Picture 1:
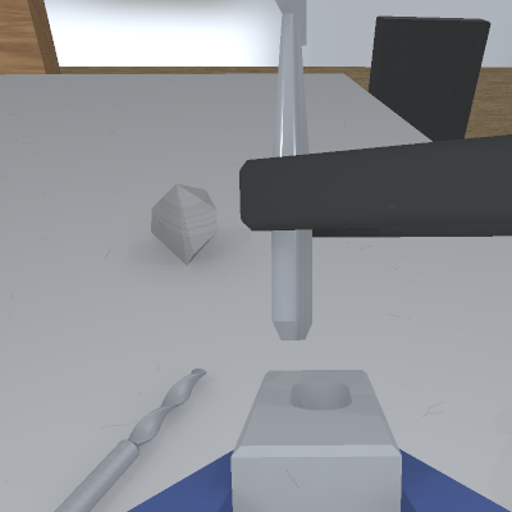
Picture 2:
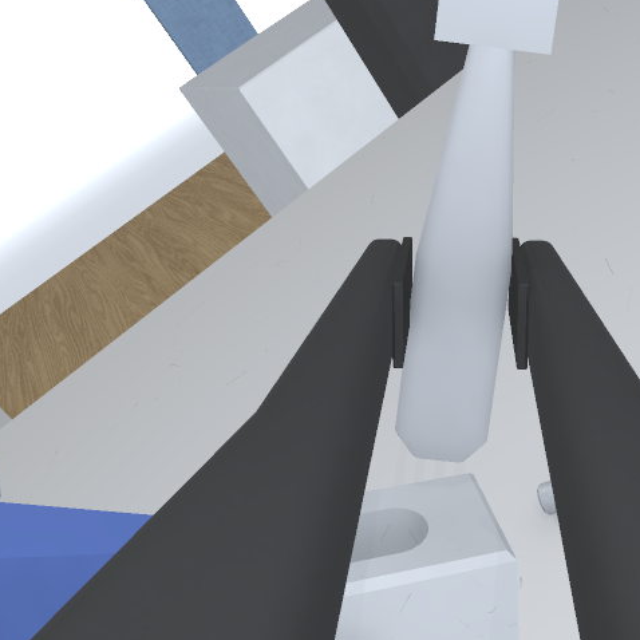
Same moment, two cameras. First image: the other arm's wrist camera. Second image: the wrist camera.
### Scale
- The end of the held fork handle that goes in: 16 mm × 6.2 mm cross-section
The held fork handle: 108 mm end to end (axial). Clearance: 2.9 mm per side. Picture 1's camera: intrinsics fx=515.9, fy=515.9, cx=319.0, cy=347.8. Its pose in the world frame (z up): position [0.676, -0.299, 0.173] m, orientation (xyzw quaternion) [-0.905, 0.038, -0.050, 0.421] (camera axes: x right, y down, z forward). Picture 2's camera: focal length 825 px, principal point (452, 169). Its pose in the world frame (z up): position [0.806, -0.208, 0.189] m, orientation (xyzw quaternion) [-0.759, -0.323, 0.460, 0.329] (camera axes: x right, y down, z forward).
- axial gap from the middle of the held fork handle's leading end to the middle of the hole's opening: 8.5 mm
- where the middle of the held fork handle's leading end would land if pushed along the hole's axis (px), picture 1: (293, 377)
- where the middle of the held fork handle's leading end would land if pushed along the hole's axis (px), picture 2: (440, 498)
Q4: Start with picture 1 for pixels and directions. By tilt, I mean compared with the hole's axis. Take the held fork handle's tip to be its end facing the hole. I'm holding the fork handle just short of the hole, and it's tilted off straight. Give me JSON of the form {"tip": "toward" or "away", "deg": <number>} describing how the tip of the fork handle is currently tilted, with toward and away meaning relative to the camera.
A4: {"tip": "toward", "deg": 9}
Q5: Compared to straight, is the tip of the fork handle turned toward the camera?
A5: Yes
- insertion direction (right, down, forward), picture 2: [0.03, 0.98, 0.21]
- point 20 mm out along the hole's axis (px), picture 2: (356, 424)
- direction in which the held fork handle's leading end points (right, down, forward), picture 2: [-0.12, 0.98, 0.17]
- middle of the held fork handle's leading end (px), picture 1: (293, 340)
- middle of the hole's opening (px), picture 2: (363, 535)
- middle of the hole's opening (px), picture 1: (320, 394)
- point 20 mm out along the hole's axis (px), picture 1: (320, 293)
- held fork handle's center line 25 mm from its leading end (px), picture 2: (456, 318)
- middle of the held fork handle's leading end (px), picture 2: (438, 454)
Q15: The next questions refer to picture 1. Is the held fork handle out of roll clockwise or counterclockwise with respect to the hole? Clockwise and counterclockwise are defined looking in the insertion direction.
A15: clockwise
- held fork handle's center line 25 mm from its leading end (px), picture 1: (292, 228)
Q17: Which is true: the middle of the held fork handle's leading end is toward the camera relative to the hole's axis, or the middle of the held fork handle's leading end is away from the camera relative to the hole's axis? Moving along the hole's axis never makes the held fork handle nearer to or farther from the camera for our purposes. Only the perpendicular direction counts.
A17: away
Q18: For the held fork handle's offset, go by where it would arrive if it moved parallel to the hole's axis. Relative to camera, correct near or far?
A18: Near
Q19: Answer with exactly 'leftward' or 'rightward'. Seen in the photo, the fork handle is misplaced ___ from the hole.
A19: leftward
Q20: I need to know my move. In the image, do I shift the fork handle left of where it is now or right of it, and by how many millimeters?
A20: Right of it, 5.7 mm
